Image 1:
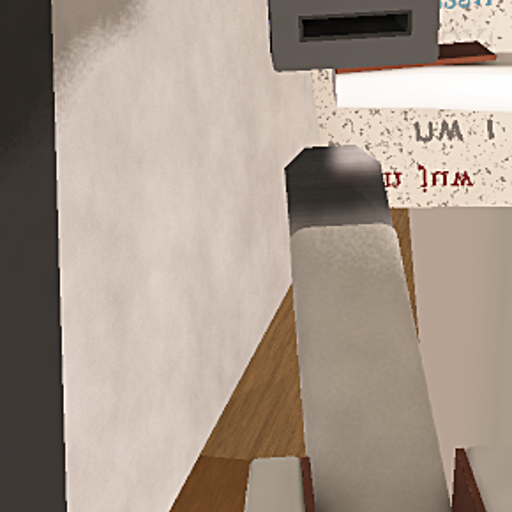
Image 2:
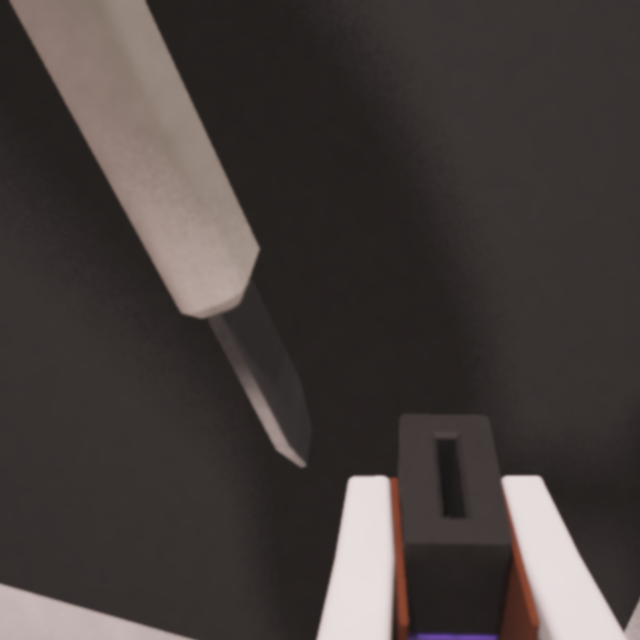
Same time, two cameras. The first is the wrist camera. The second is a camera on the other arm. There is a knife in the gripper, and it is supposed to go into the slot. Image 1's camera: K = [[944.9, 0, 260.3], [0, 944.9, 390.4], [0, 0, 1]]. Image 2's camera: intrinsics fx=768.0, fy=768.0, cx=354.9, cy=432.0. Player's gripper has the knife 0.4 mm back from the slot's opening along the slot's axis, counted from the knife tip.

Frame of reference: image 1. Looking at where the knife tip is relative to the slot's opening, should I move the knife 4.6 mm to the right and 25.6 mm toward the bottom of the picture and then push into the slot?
No. That move goes the wrong way. Swing the knife's tail end 20° toward the top of the picture, pivoting on its leading end. Move the knife 4.6 mm to the right and 25.6 mm toward the top of the picture. Then slide it straight in.
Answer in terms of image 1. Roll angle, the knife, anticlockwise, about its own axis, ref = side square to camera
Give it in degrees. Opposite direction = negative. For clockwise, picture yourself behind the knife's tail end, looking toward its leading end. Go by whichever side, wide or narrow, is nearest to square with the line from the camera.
-7
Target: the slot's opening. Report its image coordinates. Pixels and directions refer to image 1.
(355, 25)
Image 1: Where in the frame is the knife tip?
(329, 148)
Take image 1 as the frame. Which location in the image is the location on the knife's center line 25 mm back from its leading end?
(339, 217)
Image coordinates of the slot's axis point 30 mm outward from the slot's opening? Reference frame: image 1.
(372, 46)
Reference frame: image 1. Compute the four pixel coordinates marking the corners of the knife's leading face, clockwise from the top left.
(304, 147), (354, 144), (354, 148), (304, 151)
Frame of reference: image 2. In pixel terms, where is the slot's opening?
(450, 472)
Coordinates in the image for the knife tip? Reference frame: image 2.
(306, 447)
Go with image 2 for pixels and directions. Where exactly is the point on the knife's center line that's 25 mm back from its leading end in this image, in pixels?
(247, 329)
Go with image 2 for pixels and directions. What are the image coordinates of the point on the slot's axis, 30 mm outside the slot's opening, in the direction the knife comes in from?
(464, 314)
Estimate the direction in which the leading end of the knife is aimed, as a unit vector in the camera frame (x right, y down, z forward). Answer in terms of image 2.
[0.35, 0.77, 0.53]
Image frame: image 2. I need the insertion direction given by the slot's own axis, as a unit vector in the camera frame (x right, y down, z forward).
[0.00, 0.82, 0.58]
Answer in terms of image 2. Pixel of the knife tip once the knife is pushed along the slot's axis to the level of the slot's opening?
(306, 449)
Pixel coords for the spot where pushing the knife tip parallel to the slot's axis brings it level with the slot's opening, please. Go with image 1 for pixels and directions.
(329, 147)
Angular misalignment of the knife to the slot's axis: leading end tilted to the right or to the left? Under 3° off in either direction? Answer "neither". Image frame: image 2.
Right
